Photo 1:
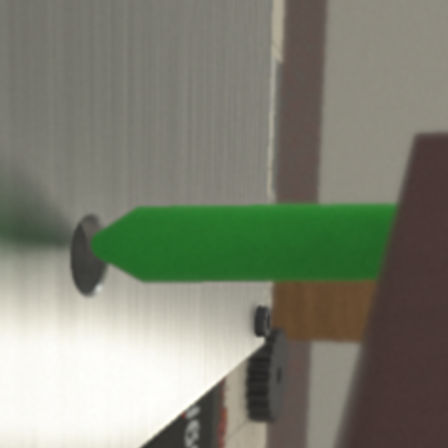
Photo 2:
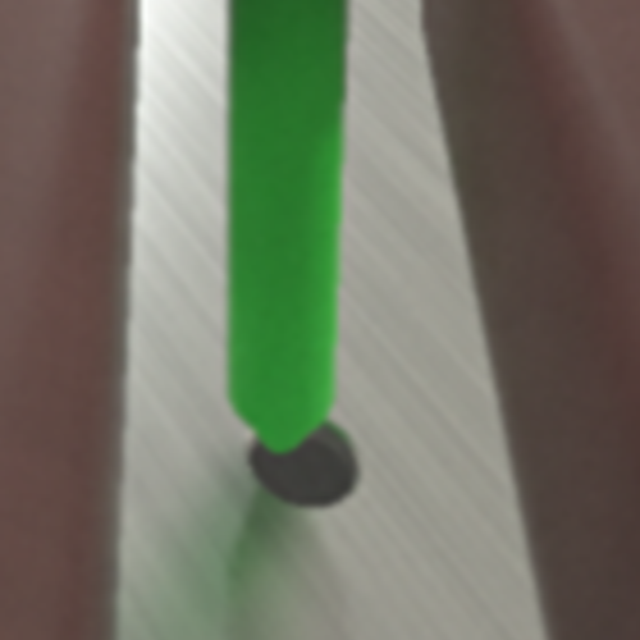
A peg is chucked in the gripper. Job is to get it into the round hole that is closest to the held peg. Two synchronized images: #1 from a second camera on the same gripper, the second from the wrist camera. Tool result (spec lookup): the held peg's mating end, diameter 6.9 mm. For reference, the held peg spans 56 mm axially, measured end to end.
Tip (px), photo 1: (98, 245)
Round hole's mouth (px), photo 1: (90, 255)
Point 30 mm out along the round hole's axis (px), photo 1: (420, 276)
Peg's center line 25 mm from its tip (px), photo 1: (377, 242)
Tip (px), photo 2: (279, 438)
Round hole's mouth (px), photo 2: (303, 457)
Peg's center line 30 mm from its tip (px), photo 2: (286, 58)
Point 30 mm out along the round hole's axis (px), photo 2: (393, 89)
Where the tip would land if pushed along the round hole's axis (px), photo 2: (276, 451)
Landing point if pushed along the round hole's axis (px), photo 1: (83, 244)
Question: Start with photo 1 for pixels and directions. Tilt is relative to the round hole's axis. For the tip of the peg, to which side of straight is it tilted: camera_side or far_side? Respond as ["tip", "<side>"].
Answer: ["tip", "far_side"]
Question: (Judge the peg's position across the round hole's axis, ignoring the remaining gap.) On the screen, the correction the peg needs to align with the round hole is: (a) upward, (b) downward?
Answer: (b) downward
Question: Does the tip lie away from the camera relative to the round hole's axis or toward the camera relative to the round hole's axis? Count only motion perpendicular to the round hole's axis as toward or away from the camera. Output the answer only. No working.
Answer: Toward
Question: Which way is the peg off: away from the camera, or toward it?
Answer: toward
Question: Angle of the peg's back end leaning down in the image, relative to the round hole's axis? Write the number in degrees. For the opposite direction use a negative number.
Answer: -4
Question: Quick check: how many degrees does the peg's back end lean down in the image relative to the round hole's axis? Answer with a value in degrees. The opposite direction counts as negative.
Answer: -4
